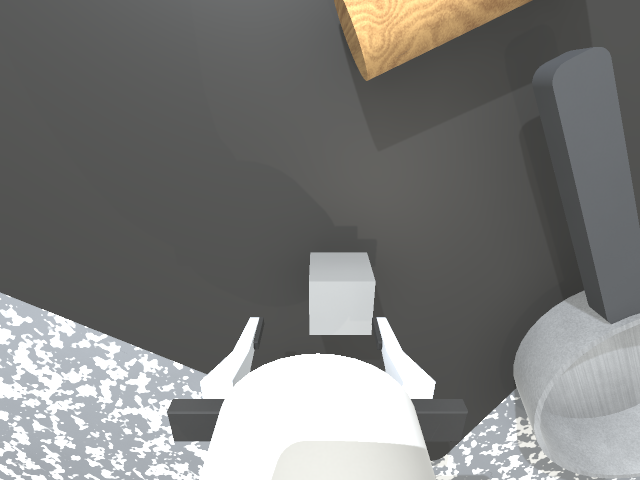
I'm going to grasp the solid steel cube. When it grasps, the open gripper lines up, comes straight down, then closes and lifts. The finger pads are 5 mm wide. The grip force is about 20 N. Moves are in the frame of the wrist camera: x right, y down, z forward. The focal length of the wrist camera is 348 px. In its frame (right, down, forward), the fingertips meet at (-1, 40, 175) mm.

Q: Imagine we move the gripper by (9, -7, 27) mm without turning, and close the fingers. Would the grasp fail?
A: No

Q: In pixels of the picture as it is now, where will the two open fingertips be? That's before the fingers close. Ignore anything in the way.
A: (286, 297) and (380, 298)

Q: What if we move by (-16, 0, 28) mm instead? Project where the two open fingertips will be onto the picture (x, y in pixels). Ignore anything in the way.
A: (244, 309) and (337, 309)

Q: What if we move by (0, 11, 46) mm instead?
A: (275, 321) and (360, 321)

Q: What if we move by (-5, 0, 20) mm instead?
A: (260, 312) and (357, 312)

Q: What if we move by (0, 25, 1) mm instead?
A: (264, 369) and (371, 370)

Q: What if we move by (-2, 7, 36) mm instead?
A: (271, 317) and (360, 317)

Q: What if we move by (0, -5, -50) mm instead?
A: (241, 339) and (392, 339)
